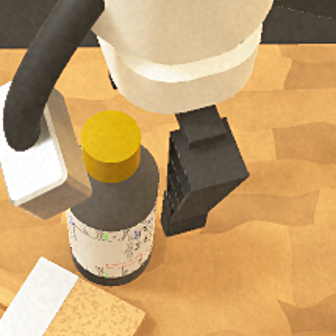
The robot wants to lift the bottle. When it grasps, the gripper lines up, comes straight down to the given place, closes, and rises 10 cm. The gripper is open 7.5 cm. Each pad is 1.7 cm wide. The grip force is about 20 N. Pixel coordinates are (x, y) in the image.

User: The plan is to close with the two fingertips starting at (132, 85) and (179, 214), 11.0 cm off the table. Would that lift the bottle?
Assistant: No
